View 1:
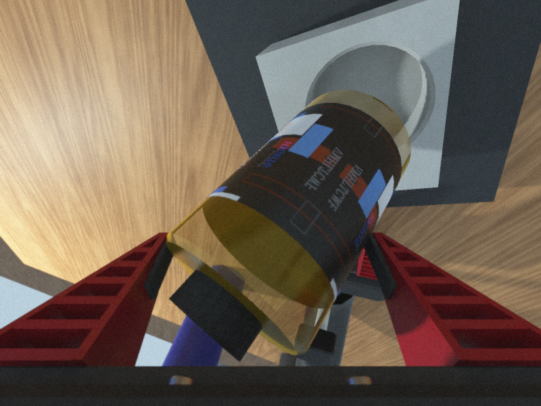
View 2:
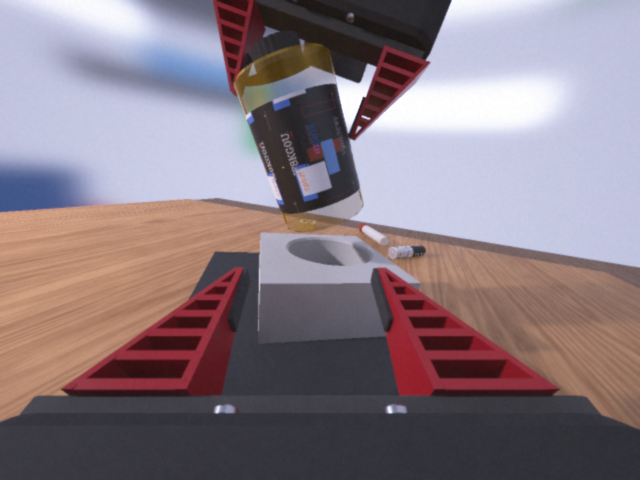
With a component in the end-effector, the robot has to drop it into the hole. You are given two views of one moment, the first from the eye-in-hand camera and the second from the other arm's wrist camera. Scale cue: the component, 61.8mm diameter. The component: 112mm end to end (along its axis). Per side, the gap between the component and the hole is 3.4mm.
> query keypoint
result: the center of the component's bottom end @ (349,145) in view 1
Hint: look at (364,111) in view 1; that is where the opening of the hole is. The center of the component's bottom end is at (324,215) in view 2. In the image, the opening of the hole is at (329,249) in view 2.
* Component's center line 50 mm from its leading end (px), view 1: (301,205)
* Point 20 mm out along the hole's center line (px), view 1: (365,126)
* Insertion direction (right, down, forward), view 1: [0.25, -0.65, 0.71]
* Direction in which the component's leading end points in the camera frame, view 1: [0.58, -0.66, 0.48]
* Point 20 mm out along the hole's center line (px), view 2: (332,225)
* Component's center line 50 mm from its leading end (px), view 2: (305,149)
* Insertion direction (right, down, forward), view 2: [-0.09, 0.96, 0.27]
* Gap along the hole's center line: 29 mm
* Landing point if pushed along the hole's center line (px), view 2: (320,250)
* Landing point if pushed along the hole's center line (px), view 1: (350,122)
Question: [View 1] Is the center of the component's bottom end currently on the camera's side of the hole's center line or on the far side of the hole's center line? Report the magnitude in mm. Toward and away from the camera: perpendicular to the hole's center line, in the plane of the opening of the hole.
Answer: Far side, 6 mm
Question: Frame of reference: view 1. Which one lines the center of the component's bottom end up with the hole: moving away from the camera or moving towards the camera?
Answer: Towards
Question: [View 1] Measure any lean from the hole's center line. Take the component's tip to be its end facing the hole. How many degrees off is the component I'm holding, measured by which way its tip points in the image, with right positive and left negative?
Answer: 23°
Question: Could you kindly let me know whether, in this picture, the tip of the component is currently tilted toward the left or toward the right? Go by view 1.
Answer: The tip is tilted toward the right.
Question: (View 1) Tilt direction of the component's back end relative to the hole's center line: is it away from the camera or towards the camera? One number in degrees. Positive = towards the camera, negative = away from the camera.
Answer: -5
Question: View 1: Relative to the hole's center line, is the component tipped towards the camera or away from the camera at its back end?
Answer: Away
